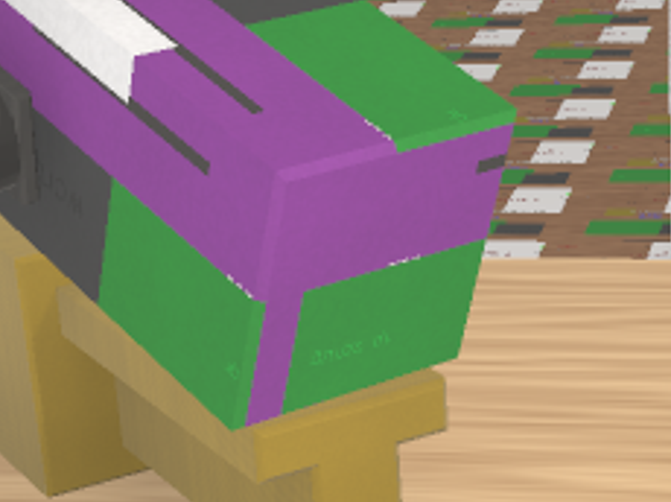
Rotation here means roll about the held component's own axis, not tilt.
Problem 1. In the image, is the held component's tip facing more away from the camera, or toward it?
toward
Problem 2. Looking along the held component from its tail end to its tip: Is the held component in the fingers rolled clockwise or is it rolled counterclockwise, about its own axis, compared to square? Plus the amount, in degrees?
counterclockwise, 9°
